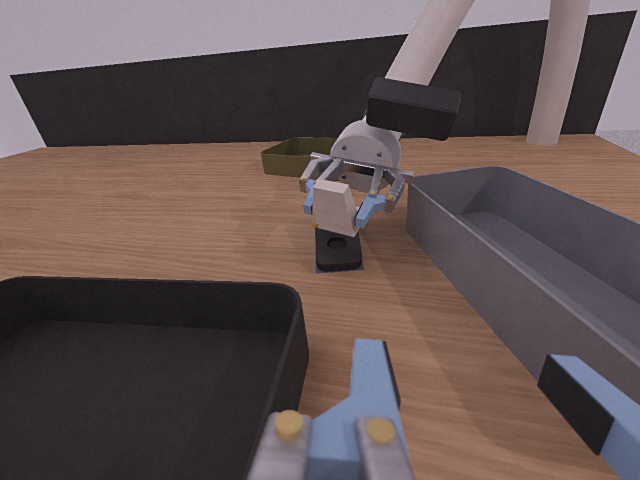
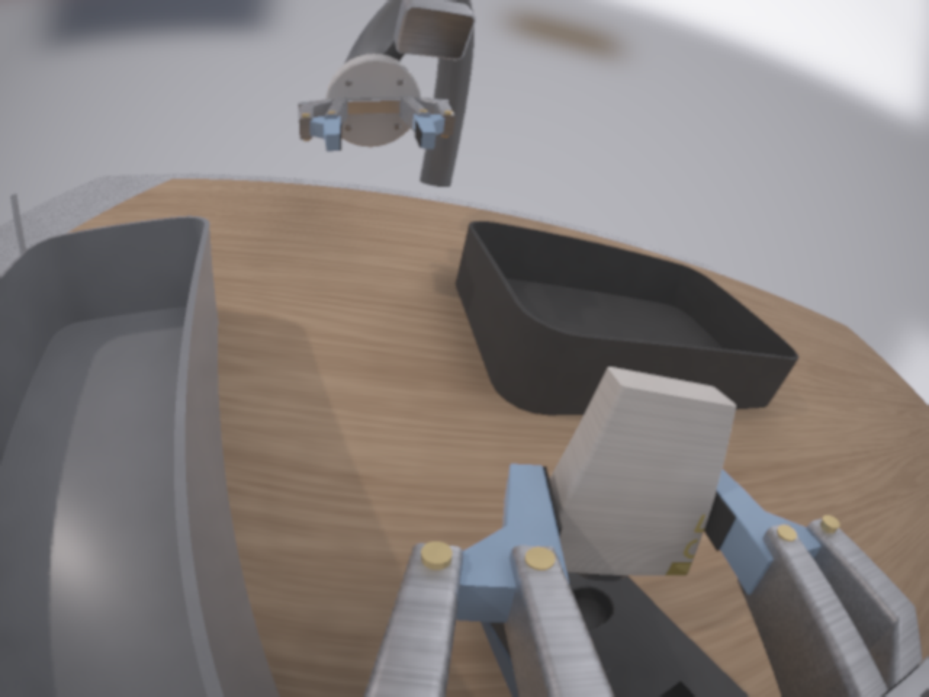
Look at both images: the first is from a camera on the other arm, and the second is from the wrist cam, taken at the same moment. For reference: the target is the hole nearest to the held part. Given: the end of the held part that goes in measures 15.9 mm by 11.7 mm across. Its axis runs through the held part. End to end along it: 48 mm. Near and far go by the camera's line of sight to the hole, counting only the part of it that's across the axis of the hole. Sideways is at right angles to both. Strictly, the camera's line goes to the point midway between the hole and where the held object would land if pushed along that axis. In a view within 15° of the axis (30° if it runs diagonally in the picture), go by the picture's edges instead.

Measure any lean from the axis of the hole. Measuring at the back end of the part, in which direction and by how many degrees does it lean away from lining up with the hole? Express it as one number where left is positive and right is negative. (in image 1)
+4°
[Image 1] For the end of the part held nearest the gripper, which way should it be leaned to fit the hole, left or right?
right
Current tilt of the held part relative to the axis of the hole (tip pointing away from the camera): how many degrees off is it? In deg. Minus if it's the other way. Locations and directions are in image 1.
-1
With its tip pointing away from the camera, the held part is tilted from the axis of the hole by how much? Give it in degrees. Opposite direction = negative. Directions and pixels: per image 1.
-1
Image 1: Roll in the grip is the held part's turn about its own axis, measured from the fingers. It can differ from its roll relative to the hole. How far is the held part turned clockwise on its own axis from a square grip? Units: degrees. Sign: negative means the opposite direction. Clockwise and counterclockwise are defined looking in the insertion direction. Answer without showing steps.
4
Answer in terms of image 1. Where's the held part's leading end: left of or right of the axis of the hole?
right
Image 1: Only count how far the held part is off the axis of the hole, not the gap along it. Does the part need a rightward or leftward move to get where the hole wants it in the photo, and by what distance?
Leftward, 0.8 mm
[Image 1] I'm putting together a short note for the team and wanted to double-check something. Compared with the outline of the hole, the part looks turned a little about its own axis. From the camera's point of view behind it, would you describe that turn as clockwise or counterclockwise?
Clockwise
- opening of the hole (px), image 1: (337, 242)
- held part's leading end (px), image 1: (337, 229)
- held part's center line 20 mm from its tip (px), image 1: (334, 212)
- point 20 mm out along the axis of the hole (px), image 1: (336, 227)
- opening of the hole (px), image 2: (583, 607)
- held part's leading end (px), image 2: (599, 565)
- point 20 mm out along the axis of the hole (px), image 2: (605, 560)
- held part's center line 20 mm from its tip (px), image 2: (629, 503)
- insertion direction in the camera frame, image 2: [-0.10, 0.95, 0.29]
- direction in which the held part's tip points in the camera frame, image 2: [-0.16, 0.95, 0.28]
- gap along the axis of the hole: 18.1 mm
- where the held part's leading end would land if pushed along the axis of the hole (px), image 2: (579, 607)
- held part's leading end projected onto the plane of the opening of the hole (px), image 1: (338, 242)
